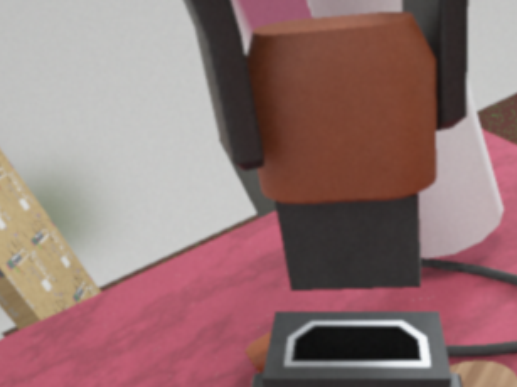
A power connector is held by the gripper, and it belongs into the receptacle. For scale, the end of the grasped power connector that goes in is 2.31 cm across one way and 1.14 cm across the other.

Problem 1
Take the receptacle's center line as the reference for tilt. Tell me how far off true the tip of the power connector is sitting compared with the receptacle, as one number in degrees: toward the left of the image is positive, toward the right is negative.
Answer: -5°
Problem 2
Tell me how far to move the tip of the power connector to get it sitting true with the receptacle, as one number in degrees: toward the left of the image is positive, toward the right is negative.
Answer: 5°
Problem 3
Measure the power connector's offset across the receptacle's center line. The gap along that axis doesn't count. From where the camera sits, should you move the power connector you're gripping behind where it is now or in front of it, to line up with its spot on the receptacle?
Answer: In front
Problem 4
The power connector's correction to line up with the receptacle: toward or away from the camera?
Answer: Toward
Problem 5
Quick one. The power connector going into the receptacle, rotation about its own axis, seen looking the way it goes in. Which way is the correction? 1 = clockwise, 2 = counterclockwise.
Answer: 2
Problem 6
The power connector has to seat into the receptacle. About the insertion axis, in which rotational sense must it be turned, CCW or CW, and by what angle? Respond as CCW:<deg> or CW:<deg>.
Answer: CCW:6
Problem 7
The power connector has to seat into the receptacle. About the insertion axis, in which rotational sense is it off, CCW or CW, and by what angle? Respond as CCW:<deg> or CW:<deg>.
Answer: CW:6
